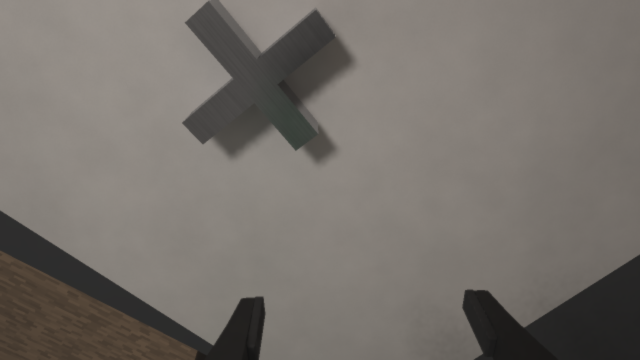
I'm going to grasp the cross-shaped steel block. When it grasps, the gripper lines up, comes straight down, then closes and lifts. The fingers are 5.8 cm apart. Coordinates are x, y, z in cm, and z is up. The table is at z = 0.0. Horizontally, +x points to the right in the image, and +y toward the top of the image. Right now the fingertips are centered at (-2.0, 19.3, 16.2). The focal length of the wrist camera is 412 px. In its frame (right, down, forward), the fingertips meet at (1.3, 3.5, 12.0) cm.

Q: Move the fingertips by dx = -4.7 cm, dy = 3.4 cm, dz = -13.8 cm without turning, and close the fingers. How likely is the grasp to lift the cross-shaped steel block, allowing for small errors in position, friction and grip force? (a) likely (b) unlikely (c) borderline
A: c

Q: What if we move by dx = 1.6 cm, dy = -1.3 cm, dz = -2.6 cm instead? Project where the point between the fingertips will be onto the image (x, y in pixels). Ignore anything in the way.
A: (398, 277)
